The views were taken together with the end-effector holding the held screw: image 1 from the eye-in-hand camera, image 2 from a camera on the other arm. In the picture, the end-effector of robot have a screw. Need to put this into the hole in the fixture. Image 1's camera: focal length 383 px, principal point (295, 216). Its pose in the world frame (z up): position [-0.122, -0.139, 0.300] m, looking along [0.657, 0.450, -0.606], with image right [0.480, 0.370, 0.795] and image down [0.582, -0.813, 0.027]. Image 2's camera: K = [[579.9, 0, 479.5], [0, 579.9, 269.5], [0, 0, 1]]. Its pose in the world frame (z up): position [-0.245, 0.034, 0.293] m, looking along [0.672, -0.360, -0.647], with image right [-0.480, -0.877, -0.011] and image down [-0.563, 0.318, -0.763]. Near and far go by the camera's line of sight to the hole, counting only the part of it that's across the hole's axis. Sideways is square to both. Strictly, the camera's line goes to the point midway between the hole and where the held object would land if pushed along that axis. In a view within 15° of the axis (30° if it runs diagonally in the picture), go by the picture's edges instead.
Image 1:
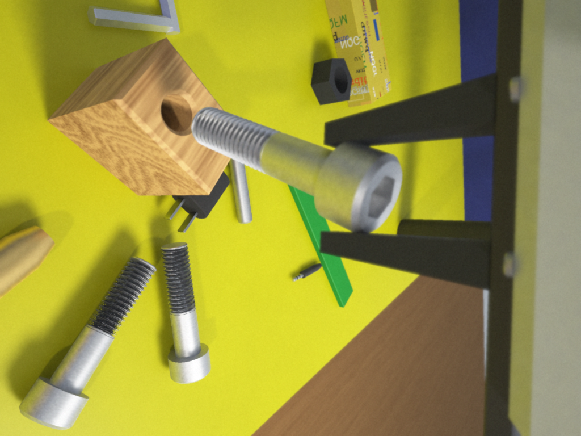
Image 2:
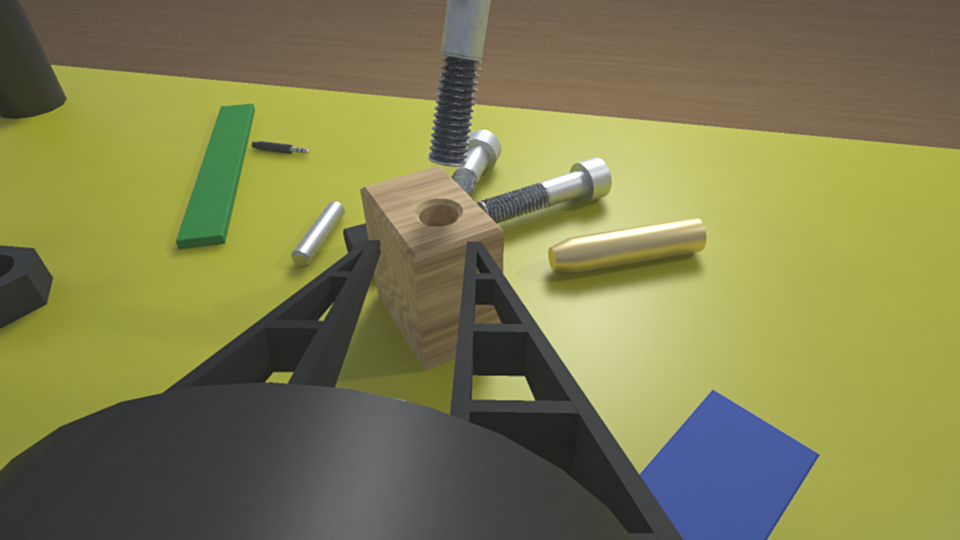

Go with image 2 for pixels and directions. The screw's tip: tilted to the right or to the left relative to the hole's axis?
Left
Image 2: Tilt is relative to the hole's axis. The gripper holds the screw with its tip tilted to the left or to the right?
The tip is tilted to the left.
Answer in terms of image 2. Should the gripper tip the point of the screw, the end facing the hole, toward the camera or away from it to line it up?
Away from it
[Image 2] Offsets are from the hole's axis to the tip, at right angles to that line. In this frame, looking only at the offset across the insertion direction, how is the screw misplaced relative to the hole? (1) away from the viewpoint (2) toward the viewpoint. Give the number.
1
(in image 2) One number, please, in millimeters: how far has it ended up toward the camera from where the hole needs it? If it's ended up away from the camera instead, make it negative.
-6.7 mm
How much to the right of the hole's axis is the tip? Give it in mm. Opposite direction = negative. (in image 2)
4.7
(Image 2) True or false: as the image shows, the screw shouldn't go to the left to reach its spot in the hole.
False
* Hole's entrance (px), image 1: (179, 112)
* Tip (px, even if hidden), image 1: (206, 125)
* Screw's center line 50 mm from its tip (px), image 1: (296, 162)
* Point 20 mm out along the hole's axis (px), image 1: (210, 105)
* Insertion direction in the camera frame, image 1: [-0.80, -0.03, 0.61]
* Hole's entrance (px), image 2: (438, 212)
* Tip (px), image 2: (446, 162)
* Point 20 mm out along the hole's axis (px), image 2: (435, 169)
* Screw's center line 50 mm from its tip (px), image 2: (465, 28)
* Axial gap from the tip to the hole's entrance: 19.0 mm
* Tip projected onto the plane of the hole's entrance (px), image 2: (449, 202)
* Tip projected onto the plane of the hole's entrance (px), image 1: (178, 130)
